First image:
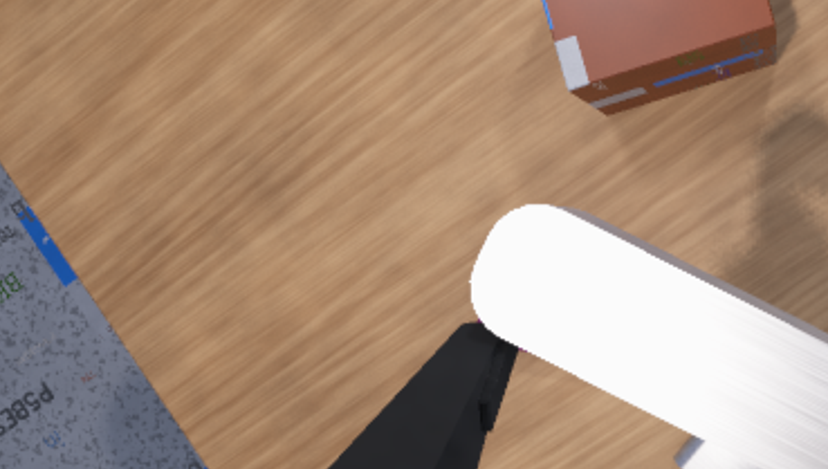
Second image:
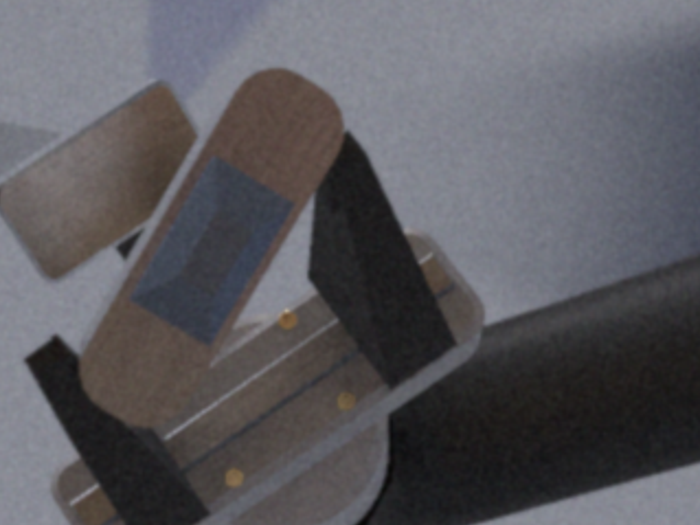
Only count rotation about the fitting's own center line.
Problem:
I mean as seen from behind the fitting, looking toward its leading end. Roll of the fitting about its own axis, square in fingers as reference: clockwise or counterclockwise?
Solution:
clockwise
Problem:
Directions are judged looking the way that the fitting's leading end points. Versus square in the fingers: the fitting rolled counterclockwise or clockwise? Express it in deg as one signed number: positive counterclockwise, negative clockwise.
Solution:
-25
